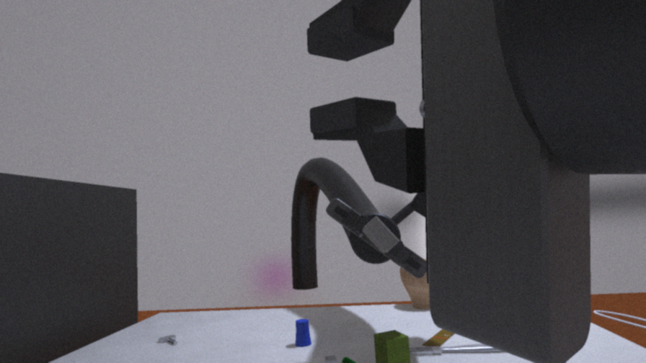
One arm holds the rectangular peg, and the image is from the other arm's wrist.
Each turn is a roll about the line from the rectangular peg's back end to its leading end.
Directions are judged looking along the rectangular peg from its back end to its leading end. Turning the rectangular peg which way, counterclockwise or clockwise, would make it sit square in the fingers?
Clockwise
